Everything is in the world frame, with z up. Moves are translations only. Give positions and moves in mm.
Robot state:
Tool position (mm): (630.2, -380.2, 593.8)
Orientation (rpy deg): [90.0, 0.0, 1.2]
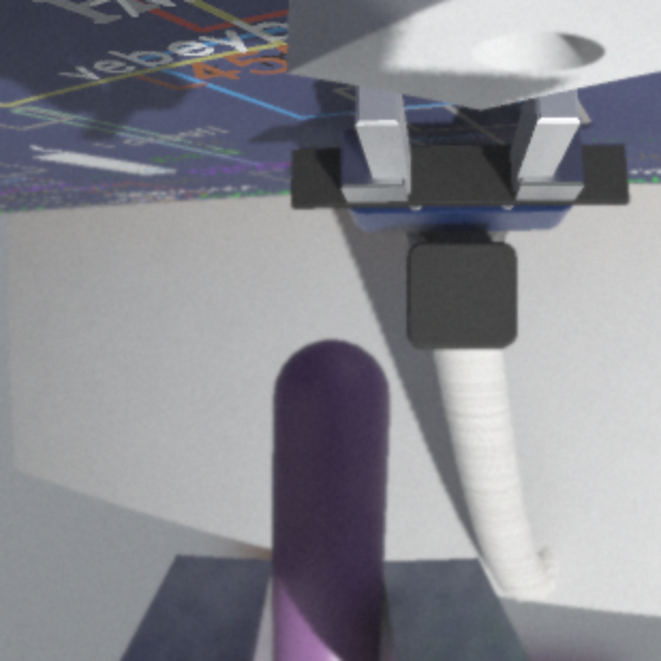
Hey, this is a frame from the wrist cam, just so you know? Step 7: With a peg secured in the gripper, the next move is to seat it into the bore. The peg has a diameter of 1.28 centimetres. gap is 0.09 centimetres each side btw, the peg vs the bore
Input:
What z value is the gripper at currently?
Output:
593.8
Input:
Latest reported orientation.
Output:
[90.0, 0.0, 1.2]
